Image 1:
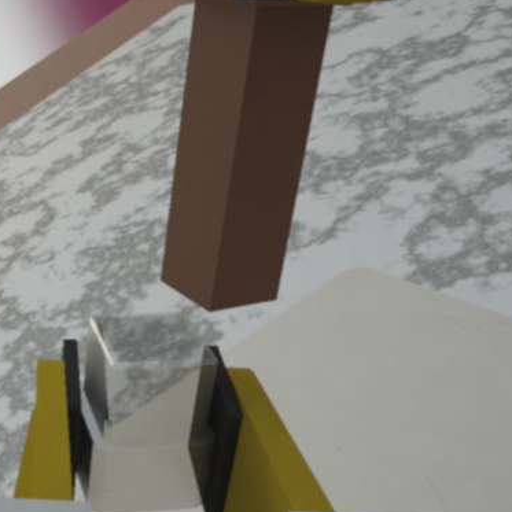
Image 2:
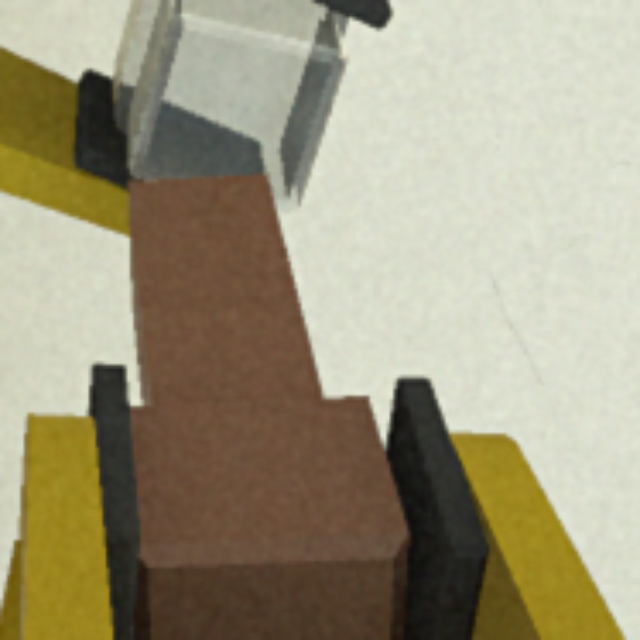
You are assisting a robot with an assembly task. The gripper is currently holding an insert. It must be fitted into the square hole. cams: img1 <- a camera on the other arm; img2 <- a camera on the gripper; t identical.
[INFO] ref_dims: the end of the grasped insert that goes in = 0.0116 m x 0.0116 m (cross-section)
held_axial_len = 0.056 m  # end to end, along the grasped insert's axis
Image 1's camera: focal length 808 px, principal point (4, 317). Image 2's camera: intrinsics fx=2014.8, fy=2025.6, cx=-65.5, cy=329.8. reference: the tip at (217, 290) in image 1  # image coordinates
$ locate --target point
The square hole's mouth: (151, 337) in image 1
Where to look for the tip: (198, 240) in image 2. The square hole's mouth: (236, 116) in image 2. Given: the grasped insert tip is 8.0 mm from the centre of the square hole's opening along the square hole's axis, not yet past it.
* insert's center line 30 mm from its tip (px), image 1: (251, 73)
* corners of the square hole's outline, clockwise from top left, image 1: (97, 317), (179, 314), (209, 358), (119, 362)
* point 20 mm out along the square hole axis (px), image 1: (167, 209)
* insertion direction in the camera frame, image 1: [-0.03, 0.88, 0.48]
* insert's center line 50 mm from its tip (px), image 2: (259, 597)
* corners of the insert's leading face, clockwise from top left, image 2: (127, 181), (267, 173), (267, 297), (131, 304)
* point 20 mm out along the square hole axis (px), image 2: (247, 213)
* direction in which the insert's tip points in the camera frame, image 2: [0.04, -0.49, 0.87]
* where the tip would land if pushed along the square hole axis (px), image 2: (195, 201)
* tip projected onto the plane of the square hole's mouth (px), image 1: (209, 338)

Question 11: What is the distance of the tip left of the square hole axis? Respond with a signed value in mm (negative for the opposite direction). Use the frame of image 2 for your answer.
4.1

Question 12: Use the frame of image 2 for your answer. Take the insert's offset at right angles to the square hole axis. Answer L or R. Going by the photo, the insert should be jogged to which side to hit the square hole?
R

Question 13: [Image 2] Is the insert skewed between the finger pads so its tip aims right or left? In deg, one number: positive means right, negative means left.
0

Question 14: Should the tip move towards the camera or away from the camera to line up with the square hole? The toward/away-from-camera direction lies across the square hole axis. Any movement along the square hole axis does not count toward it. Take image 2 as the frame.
towards

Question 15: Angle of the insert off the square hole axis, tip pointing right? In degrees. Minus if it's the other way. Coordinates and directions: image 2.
-3

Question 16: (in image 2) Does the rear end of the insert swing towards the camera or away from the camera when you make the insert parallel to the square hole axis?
towards

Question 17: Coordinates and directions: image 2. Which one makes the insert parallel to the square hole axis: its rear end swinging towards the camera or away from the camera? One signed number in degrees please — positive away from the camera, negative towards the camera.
-2

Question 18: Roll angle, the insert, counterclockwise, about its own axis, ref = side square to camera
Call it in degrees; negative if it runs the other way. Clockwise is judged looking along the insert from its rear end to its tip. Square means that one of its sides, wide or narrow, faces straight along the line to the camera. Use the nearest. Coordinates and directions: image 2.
-8

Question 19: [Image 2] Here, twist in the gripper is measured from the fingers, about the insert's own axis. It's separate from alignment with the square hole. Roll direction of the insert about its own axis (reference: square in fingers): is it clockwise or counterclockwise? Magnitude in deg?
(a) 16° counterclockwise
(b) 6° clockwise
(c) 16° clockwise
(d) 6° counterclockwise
d

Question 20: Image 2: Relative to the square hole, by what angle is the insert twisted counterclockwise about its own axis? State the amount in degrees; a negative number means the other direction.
16
